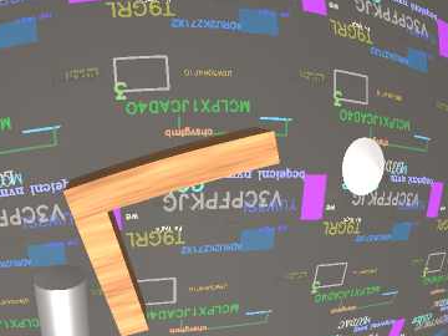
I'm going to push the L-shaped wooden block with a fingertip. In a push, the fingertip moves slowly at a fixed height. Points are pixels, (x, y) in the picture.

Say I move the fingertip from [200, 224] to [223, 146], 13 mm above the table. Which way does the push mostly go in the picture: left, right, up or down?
up

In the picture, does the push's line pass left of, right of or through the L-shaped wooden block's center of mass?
Right of it

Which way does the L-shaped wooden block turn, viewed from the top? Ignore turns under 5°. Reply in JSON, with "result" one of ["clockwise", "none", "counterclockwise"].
{"result": "counterclockwise"}
